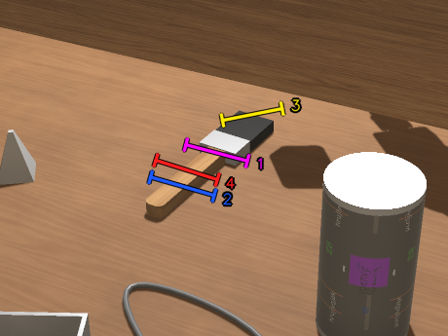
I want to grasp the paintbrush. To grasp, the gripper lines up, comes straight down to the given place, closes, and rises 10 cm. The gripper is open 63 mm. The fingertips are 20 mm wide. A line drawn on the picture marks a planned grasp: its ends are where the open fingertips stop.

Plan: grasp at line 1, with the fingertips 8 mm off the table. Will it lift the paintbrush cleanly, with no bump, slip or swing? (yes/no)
yes
